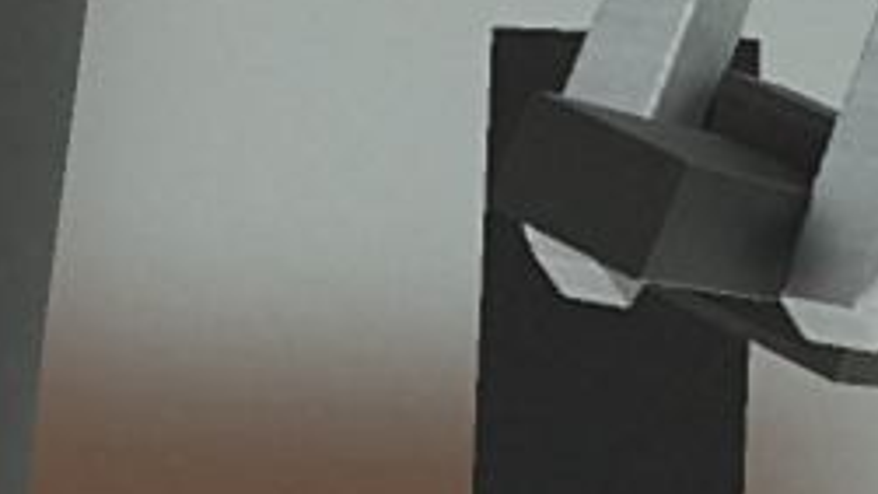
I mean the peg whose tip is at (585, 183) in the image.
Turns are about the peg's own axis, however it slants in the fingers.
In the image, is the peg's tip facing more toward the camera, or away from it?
Toward
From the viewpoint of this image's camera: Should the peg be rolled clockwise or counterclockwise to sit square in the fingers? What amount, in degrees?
15.7° counterclockwise
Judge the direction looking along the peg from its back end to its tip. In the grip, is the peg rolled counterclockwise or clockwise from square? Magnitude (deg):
15.7° counterclockwise
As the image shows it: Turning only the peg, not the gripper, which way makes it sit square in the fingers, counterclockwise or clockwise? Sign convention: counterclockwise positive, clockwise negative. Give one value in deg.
15.7
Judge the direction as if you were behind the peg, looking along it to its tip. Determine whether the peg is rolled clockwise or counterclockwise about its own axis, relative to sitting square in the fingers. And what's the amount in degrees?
15.7° counterclockwise
